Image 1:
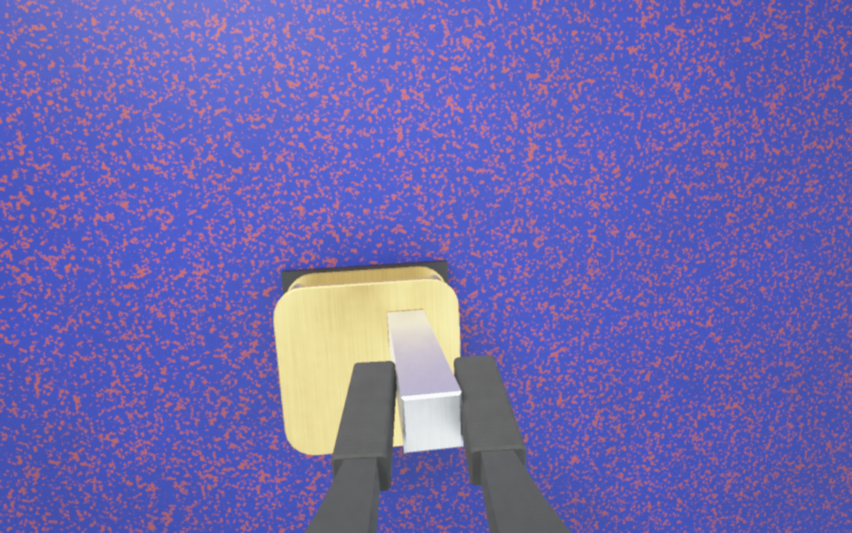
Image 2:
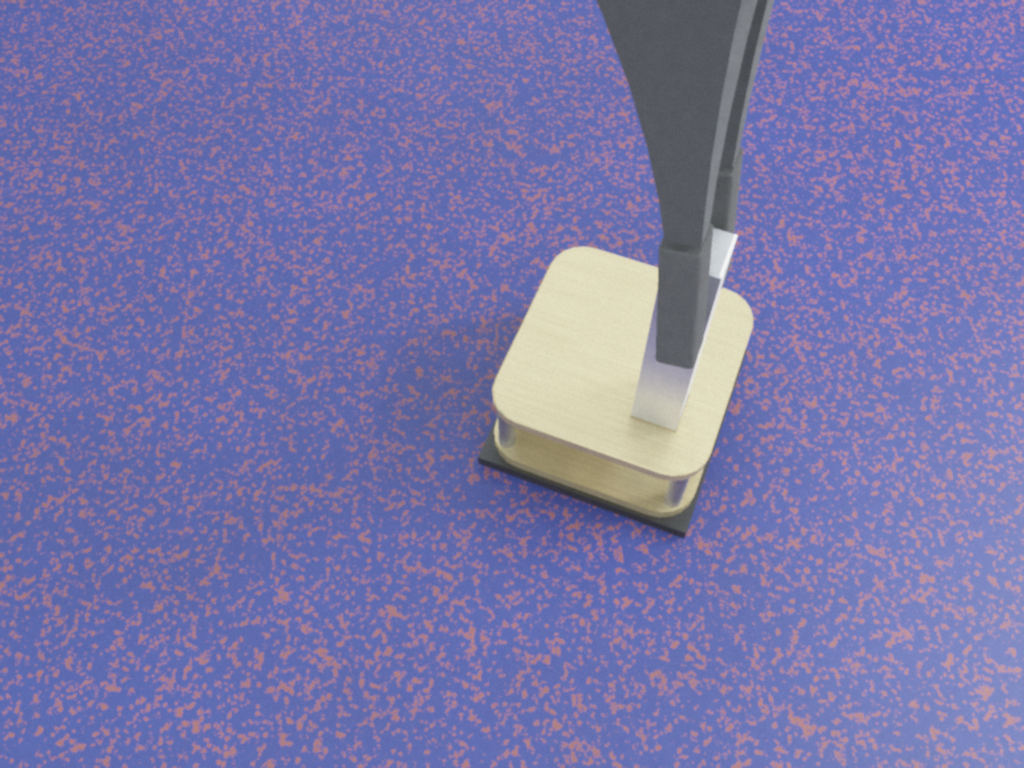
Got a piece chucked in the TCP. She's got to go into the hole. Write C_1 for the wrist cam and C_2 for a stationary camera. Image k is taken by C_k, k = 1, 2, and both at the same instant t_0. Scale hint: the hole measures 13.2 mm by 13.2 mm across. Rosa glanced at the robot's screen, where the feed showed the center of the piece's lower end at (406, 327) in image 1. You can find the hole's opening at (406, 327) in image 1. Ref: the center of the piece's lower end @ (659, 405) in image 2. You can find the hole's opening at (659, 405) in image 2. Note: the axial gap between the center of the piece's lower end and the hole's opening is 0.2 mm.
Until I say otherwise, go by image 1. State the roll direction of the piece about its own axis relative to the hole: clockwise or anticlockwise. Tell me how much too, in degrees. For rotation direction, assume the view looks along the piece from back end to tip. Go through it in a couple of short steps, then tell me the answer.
Across its tip, its midline runs from (389, 329) to (422, 326)
Matched to the hole, that would run from (389, 329) to (422, 326)
So it's rolled about 0°
=> 0 degrees
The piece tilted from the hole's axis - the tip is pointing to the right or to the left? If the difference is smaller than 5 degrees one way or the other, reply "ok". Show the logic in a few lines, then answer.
Tip at (406, 327)
50 mm back along its center line: (422, 385)
If it were straight, that would be at (423, 385)
The difference has a component of 0.7 px to the left
At about 3.99 px/mm, that's 0.7 / 3.99 = 0.2 mm
Its back end leans asin(0.2 / 50) = 0° that way
=> ok
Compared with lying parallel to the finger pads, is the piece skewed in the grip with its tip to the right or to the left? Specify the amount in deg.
6 degrees left
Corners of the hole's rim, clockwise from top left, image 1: (386, 311), (423, 308), (425, 343), (388, 346)
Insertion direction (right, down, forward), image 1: [-0.13, -0.16, 0.98]
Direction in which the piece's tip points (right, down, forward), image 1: [-0.12, -0.16, 0.98]
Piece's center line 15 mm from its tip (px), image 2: (667, 377)
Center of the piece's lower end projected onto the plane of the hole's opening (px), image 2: (659, 405)
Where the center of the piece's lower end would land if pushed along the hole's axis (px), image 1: (406, 327)
